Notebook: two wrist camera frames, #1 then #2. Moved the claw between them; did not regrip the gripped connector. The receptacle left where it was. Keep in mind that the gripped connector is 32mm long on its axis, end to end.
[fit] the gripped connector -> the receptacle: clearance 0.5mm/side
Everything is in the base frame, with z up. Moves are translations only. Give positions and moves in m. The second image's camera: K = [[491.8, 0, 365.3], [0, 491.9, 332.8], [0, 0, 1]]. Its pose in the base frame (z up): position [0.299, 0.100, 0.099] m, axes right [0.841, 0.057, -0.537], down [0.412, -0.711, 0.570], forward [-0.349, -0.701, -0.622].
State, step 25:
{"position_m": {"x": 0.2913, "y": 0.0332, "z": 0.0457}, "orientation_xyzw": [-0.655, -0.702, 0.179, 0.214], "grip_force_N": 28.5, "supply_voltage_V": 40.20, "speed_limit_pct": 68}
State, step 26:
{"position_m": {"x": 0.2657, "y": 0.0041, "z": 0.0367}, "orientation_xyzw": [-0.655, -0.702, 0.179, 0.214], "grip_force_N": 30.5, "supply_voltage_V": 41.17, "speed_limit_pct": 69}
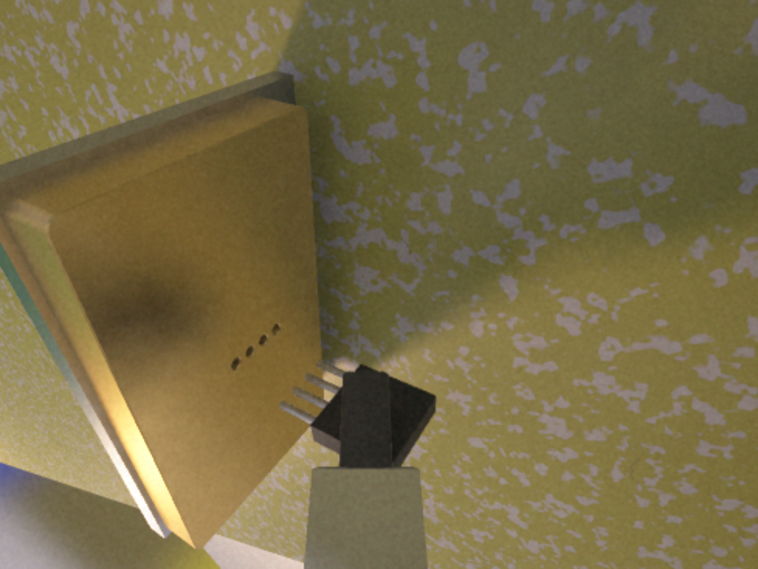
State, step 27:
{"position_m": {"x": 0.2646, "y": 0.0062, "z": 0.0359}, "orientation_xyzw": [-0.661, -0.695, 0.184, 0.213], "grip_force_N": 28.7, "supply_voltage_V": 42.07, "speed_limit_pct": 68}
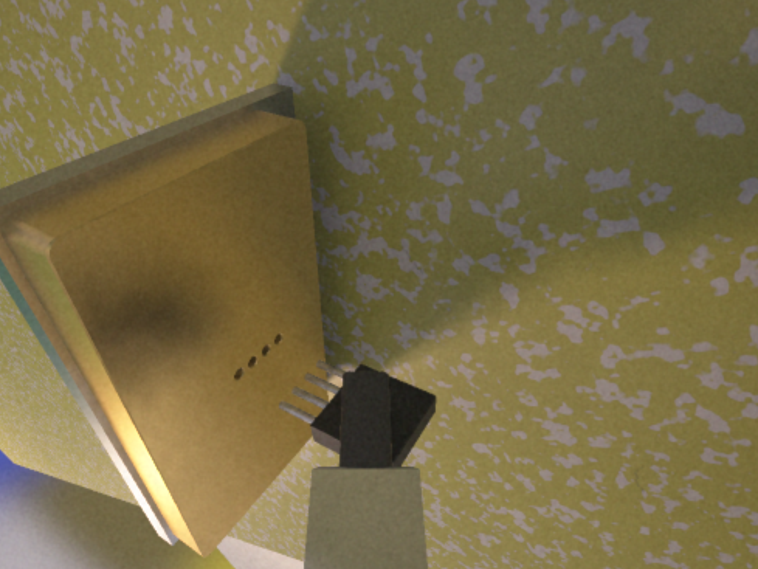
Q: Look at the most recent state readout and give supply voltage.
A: 42.07 V
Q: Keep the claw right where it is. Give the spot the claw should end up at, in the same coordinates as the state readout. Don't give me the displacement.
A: {"x": 0.2646, "y": 0.0062, "z": 0.0359}
